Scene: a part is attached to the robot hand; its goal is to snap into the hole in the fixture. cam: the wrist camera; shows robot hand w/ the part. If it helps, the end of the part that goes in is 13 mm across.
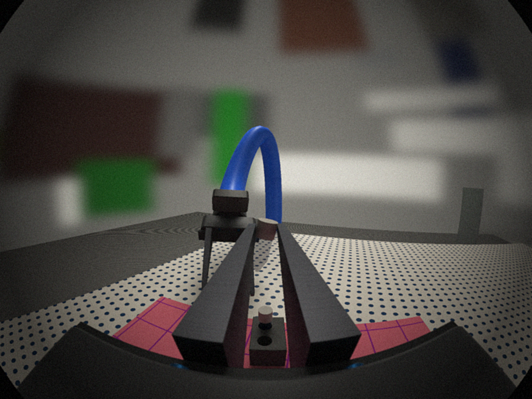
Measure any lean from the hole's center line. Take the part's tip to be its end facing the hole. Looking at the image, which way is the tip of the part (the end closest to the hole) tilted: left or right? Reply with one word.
left
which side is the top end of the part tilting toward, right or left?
right
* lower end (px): [256, 271]
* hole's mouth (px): [264, 340]
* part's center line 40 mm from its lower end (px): [267, 225]
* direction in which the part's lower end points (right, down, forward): [-0.21, 0.97, 0.09]
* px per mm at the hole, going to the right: 1.0
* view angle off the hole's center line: 42.5°
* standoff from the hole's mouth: 86.3 mm
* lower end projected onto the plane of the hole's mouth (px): [257, 341]
